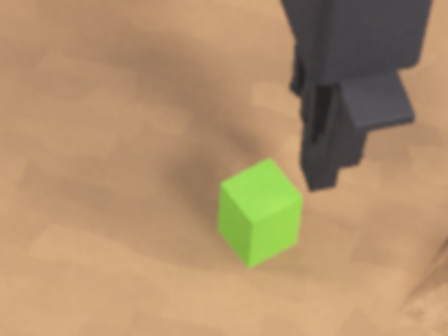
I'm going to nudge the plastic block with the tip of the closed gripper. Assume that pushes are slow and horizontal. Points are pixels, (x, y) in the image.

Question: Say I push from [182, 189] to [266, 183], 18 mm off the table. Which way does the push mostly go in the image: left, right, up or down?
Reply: right

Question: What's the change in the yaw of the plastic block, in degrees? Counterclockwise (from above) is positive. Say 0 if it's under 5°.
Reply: -18
